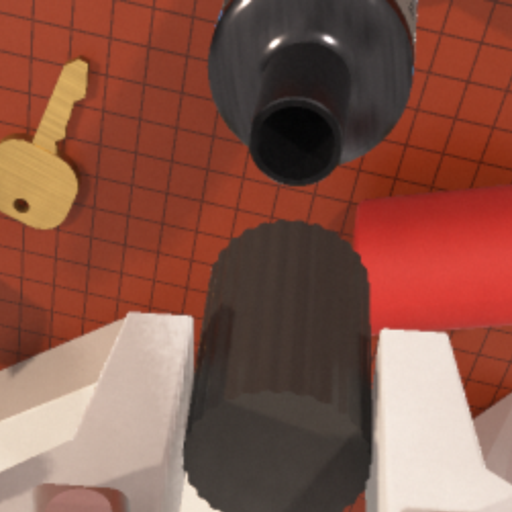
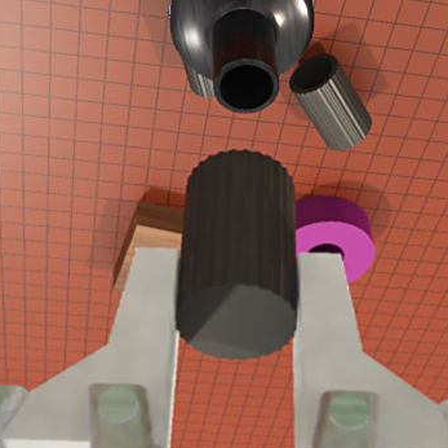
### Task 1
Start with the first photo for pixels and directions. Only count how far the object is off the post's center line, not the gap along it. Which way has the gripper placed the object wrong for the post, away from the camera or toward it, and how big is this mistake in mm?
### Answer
Away from the camera, 1.3 mm.

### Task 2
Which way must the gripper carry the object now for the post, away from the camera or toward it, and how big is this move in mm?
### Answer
Toward the camera, 1.3 mm.

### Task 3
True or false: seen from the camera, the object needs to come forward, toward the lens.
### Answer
True

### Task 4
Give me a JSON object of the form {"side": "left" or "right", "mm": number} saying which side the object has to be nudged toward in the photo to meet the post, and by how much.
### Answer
{"side": "left", "mm": 2.2}

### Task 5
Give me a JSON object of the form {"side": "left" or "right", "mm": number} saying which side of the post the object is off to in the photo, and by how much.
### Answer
{"side": "right", "mm": 2.2}

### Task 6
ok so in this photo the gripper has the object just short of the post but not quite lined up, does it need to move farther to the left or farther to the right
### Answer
farther to the left

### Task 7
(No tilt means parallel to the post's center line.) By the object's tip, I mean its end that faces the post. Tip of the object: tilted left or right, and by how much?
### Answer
Left by 3°

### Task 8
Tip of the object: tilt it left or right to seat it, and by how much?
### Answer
Right by 3°
